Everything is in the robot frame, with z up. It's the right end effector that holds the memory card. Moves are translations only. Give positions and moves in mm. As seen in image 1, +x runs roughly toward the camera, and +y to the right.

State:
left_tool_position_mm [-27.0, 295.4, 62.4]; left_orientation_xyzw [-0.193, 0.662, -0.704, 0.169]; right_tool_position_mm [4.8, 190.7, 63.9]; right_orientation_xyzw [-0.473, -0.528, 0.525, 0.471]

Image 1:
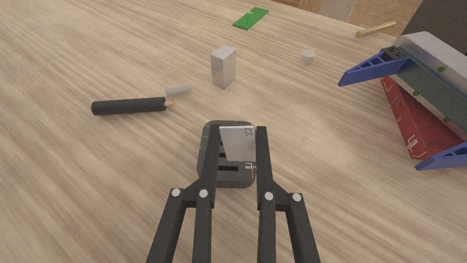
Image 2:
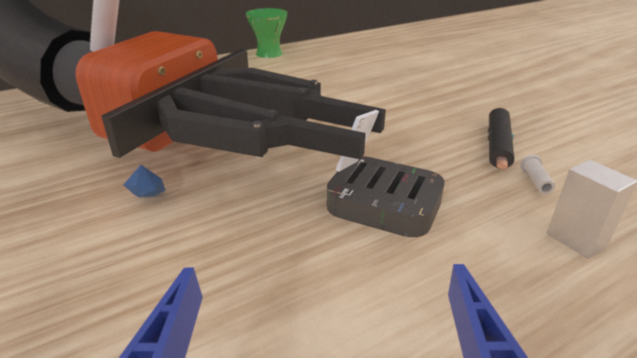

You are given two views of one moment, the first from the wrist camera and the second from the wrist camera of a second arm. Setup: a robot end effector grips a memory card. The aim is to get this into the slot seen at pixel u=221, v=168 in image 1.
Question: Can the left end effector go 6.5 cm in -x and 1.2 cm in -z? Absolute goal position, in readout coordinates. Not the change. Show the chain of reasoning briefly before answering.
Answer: Now at [-27.0, 295.4, 62.4]
Move by [-65.0, 0.0, -12.0]
x: -27.0 - 65.0 = -92.0
y: 295.4 + 0.0 = 295.4
z: 62.4 - 12.0 = 50.4
Answer: [-92.0, 295.4, 50.4]
